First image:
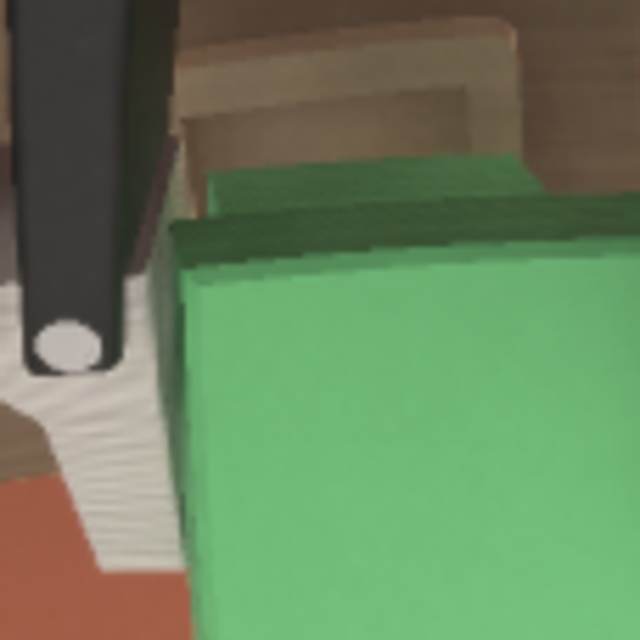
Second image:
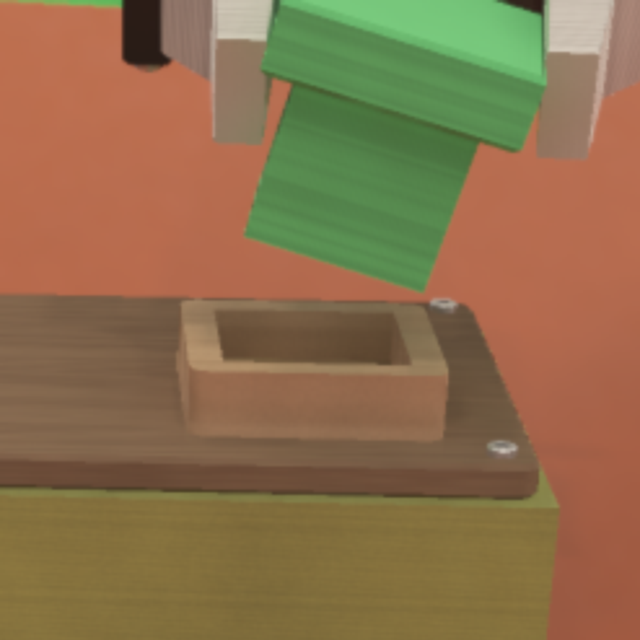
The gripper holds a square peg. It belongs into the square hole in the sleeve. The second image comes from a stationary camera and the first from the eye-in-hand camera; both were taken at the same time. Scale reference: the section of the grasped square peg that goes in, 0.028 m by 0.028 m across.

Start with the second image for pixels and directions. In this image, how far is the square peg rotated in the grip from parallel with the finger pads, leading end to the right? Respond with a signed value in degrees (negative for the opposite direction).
-15
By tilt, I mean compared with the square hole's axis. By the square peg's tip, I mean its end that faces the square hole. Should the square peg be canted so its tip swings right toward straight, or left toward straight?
Right
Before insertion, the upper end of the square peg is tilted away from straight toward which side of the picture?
Right
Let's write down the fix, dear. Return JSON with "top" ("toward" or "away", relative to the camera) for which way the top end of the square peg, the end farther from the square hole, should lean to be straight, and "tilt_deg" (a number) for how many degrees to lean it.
{"top": "away", "tilt_deg": 3}
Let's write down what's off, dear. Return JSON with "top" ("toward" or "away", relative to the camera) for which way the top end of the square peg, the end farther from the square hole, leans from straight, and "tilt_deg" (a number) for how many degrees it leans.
{"top": "toward", "tilt_deg": 3}
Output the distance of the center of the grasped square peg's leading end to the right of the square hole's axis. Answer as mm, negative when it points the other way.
3.2
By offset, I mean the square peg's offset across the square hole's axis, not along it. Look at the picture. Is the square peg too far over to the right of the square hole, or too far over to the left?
right
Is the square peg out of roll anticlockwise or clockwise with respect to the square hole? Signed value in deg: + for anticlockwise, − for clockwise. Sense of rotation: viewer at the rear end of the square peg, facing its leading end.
-7
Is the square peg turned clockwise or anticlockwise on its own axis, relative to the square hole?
clockwise
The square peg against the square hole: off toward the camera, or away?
toward the camera
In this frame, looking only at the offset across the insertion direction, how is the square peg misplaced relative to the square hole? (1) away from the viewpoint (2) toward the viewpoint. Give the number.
2
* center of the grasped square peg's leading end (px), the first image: [357, 295]
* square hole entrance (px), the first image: [336, 227]
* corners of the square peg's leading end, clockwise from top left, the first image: [206, 172], [512, 152], [491, 409], [214, 439]
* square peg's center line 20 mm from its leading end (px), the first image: [404, 387]
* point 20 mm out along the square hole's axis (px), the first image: [319, 297]
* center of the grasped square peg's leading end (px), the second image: [338, 237]
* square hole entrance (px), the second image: [310, 336]
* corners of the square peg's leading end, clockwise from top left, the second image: [257, 185], [429, 239], [423, 293], [243, 236]
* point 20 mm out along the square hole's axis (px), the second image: [319, 209]
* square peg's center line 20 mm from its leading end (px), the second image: [382, 114]
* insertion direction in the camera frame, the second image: [0.00, 0.91, 0.41]
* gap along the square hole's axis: 16.1 mm
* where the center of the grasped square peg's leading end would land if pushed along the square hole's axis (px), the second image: [331, 340]
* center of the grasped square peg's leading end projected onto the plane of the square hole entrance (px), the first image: [368, 239]
